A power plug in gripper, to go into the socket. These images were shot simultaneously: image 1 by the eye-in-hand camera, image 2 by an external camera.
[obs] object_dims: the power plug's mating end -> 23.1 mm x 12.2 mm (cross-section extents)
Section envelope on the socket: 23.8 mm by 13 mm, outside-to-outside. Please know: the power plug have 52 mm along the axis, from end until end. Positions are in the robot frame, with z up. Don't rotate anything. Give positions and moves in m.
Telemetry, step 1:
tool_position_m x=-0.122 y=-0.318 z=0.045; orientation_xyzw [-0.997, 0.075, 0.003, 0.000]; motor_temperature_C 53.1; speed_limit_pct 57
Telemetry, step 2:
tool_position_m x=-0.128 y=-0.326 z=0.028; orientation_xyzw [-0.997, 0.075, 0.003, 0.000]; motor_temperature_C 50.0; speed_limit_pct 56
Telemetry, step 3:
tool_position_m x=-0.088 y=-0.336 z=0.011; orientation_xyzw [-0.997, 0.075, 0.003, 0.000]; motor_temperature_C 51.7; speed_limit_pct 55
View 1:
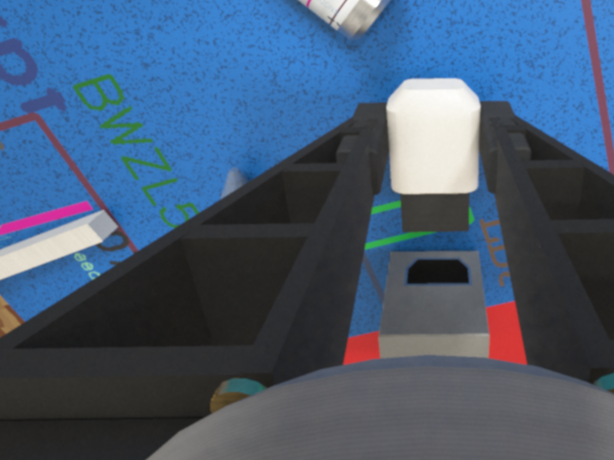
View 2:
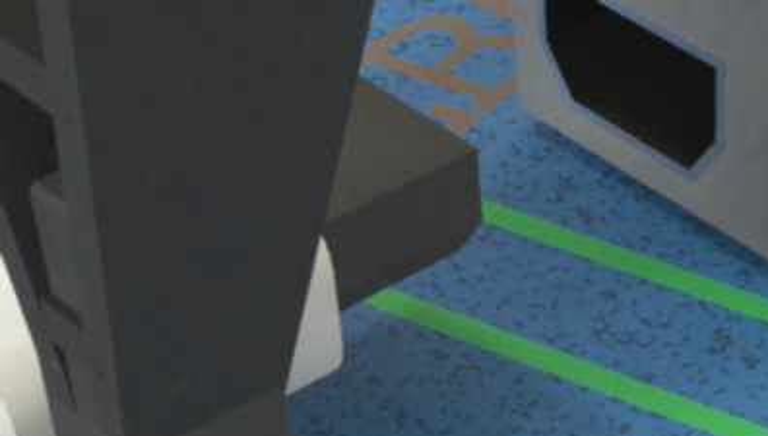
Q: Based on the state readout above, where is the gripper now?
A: x=-0.088 y=-0.336 z=0.011

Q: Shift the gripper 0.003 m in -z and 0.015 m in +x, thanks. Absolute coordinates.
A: x=-0.073 y=-0.336 z=0.008

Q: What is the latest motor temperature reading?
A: 51.7 C
